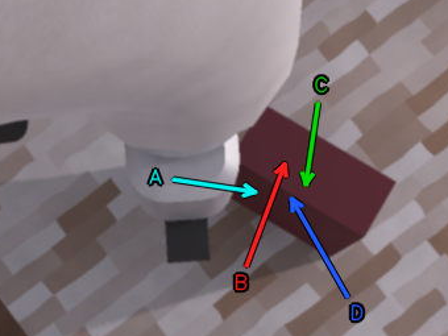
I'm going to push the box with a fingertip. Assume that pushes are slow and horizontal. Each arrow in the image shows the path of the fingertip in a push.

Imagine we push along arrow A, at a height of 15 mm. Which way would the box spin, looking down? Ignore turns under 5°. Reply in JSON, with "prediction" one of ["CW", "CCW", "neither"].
{"prediction": "neither"}
